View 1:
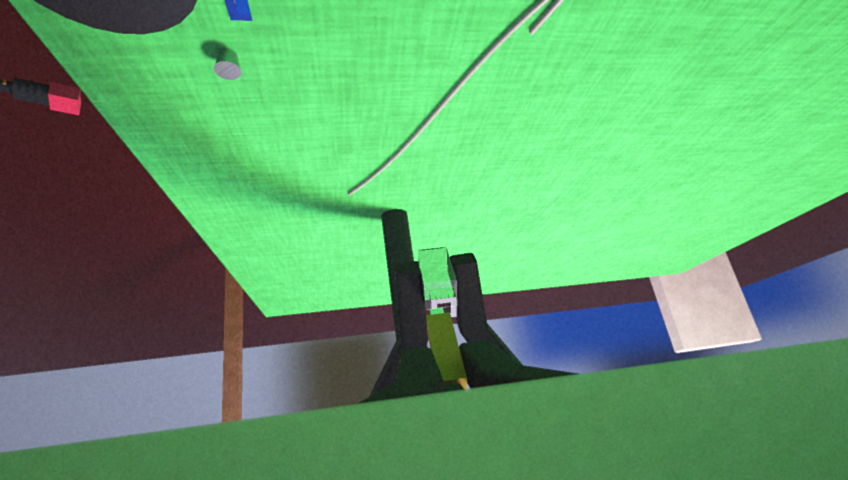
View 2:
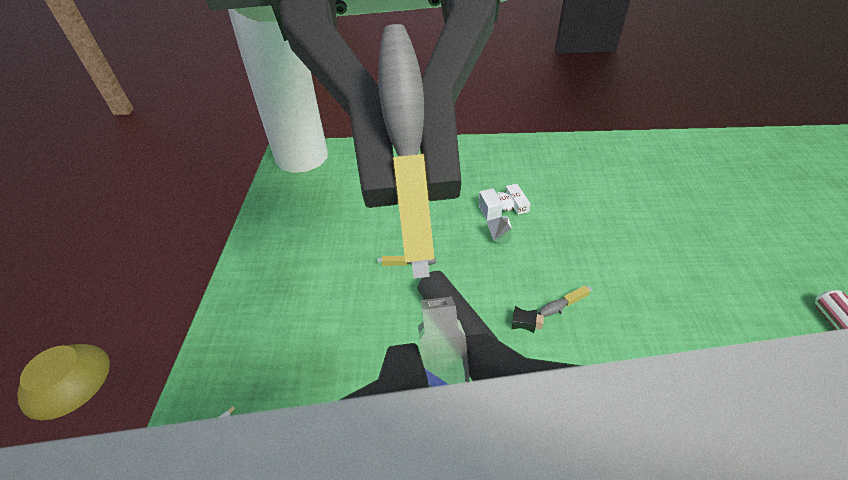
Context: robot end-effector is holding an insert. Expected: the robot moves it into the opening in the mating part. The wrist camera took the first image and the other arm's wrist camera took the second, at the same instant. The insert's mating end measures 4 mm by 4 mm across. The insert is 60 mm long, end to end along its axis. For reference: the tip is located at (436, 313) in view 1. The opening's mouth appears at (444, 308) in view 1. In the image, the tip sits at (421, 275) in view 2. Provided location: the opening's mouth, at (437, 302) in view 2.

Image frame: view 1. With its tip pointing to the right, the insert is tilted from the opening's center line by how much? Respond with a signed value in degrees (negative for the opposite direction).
0

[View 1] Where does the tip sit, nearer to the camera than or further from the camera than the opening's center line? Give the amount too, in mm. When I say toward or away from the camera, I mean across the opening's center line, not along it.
nearer, 4.3 mm

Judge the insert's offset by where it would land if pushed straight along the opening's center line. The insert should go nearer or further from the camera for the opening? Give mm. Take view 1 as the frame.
Further, 4.3 mm.

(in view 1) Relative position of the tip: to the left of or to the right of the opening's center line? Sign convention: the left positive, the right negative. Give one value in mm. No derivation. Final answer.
+2.7

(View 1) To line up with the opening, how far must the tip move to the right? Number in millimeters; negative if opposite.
+2.7
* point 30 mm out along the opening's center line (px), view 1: (460, 378)
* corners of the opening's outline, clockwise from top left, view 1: (437, 304), (450, 302), (450, 312), (438, 314)
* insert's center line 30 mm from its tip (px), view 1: (452, 388)
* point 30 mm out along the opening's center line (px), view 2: (425, 183)
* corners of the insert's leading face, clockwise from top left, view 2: (413, 275), (428, 273), (429, 276), (413, 278)
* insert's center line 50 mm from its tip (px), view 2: (399, 73)
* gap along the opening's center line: 6.5 mm
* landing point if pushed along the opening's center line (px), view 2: (423, 300)
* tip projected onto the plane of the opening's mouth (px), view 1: (433, 300)

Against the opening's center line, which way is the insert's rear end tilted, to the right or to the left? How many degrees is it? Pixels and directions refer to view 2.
0°

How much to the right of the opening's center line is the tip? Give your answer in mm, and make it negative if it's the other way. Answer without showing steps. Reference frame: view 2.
-3.4

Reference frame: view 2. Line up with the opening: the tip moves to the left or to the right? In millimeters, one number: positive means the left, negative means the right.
-3.4
